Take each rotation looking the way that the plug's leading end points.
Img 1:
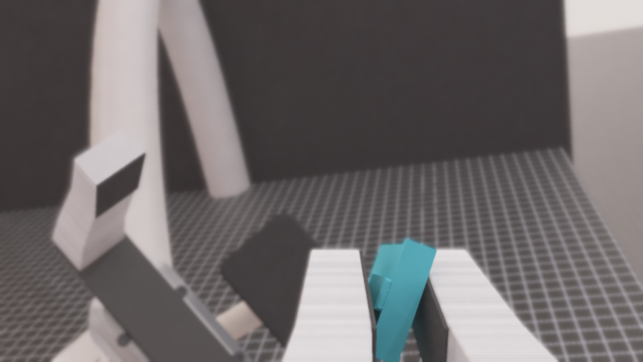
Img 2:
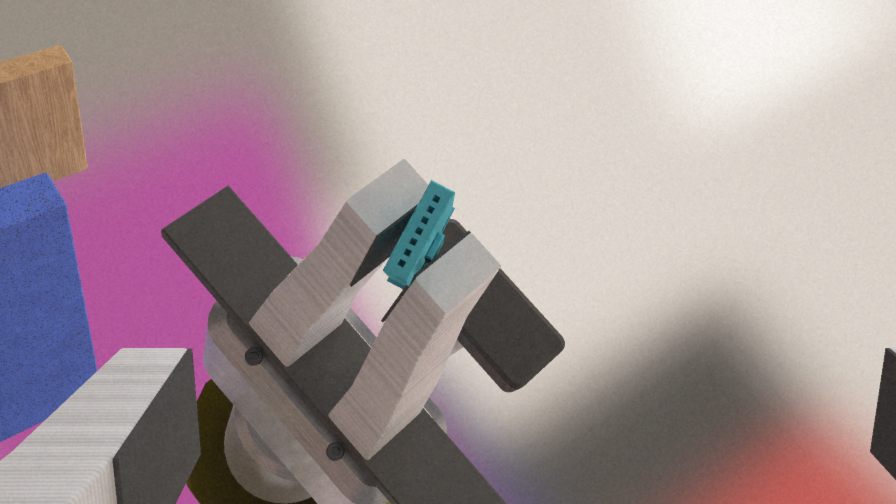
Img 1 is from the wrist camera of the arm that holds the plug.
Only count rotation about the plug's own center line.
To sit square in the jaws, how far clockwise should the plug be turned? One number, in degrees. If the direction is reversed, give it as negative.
-20

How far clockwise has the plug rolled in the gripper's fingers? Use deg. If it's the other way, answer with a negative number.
+20
